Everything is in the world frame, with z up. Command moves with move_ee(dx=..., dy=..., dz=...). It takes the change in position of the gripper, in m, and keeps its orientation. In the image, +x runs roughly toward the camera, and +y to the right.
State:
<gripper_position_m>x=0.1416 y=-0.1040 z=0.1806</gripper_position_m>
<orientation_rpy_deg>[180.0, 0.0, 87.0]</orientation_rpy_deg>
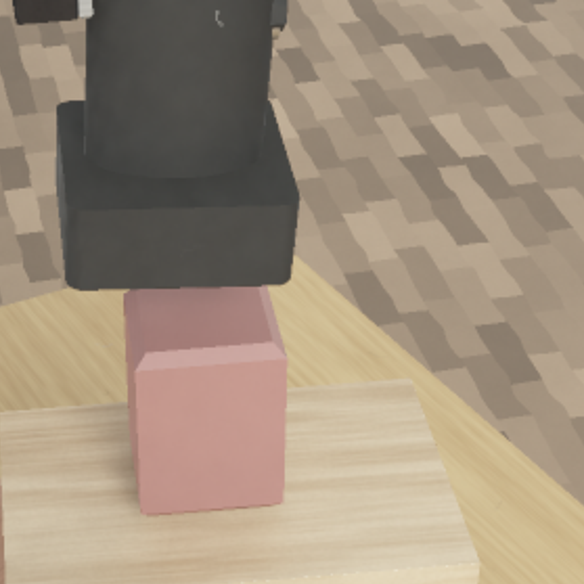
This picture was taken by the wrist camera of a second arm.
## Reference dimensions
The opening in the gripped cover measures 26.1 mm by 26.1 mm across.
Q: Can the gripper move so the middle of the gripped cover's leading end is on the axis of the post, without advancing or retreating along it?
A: move_ee(dx=0.0014, dy=0.0049, dz=0.0000)
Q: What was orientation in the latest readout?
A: [180.0, 0.0, 87.0]
